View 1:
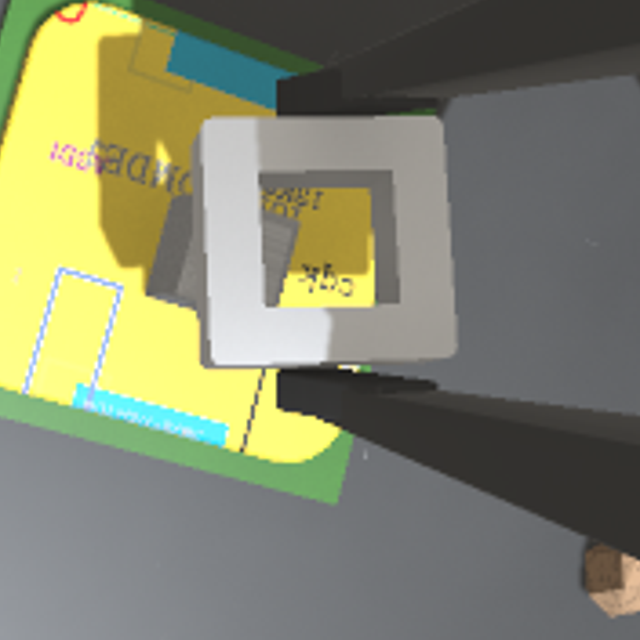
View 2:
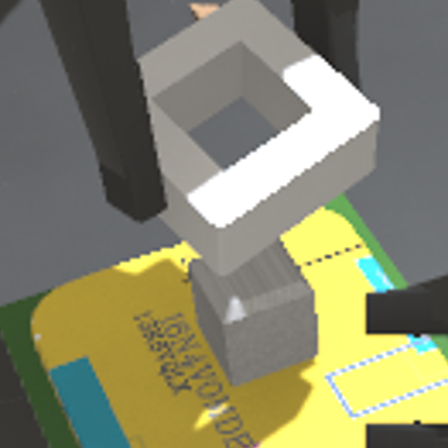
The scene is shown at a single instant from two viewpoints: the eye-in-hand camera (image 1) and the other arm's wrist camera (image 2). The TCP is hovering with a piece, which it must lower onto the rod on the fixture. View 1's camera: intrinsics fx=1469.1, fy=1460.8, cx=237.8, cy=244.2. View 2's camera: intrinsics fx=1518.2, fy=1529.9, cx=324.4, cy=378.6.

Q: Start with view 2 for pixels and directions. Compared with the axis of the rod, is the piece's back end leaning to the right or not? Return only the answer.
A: Yes
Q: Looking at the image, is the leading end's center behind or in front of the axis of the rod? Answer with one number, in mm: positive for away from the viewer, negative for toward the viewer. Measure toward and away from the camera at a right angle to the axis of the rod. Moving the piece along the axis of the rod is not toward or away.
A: 0
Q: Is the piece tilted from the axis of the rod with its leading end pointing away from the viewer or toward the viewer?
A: Away
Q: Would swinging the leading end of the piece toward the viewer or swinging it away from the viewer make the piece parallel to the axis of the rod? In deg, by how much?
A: 14 deg toward
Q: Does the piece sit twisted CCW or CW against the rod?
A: It sits twisted 17° CCW.
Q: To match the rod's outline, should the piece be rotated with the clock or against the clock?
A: with
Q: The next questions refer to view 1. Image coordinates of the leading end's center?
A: (310, 251)
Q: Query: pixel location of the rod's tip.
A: (243, 257)
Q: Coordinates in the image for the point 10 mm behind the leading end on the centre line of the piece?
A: (322, 242)
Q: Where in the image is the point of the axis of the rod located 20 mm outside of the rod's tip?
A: (291, 252)
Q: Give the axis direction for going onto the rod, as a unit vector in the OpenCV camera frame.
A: [-0.37, 0.05, 0.93]
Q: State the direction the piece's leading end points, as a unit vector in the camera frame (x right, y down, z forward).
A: [-0.14, 0.14, 0.98]
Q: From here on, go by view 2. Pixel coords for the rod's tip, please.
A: (249, 269)
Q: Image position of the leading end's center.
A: (235, 158)
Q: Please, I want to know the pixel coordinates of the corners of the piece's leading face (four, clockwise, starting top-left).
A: (92, 149), (247, 47), (377, 168), (221, 280)
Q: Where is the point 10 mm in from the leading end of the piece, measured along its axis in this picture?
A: (233, 122)
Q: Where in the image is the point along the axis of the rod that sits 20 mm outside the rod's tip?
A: (239, 187)
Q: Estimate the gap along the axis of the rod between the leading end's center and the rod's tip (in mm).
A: 26
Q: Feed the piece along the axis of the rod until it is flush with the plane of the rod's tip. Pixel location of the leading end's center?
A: (248, 268)
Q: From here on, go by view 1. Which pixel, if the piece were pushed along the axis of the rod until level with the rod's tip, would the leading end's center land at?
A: (245, 258)
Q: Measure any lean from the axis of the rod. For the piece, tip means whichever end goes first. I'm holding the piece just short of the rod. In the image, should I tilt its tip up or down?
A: Up
